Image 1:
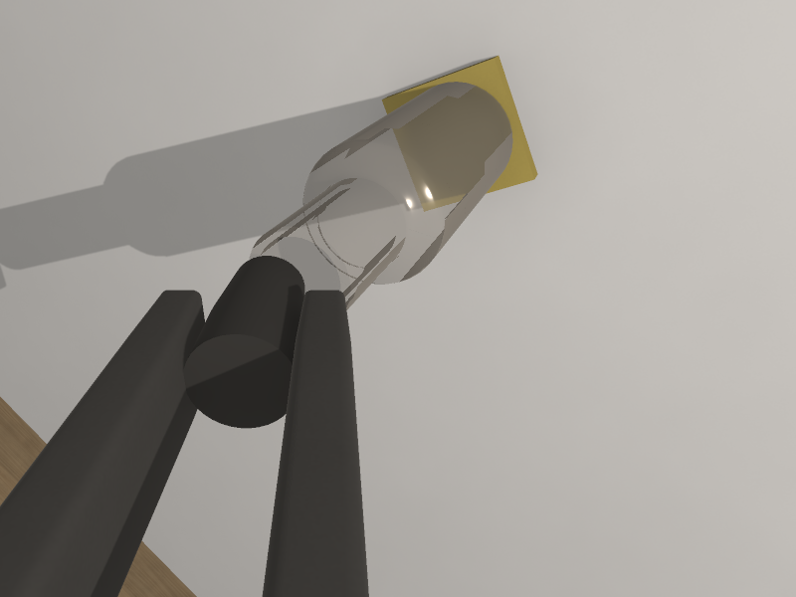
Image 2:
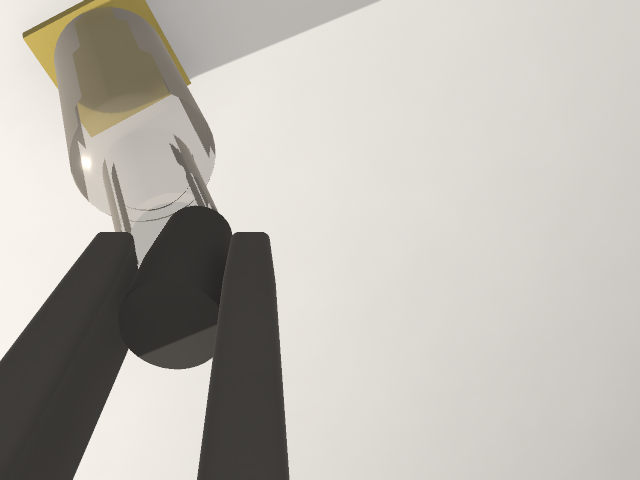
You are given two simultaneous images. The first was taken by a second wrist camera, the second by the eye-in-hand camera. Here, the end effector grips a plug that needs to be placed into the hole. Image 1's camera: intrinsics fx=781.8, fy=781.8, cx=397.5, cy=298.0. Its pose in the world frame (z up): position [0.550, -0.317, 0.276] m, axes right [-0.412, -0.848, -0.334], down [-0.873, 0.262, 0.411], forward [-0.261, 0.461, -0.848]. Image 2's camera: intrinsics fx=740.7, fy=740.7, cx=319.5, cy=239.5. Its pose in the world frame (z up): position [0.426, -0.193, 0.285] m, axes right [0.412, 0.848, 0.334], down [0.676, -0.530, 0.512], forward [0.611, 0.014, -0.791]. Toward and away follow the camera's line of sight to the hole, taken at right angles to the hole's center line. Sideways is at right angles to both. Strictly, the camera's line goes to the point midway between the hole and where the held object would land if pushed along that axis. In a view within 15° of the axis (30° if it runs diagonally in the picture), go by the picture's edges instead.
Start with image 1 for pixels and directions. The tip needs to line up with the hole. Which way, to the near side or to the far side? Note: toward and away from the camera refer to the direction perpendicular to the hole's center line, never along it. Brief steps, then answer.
Image 1: tip at (269, 287), hole at (298, 279)
Image 2: tip at (198, 235), hole at (172, 239)
Let g be the gap along the axis, d the offset away from image 1's camera, and s the offset downward in image 1
s ≈ -2.8 mm
In image 1 it looks 5.9 mm out along the axis: 0.59 g + 0.81 d + 0.01 s = 5.9
In image 2 it looks 1.0 mm out along the axis: 0.54 g - 0.47 d - 0.7 s = 1.0
Solving: g = 2.8 mm, d = 5.3 mm
So: near side
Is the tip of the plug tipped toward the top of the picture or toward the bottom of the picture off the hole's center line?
up
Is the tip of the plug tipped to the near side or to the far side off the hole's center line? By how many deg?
12° to the far side
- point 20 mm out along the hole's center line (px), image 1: (253, 319)
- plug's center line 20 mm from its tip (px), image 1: (255, 336)
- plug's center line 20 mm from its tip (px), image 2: (185, 282)
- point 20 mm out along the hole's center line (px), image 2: (189, 287)
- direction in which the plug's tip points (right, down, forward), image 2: [0.00, -0.49, 0.87]
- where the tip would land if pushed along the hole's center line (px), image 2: (196, 229)
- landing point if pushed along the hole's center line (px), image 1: (275, 282)
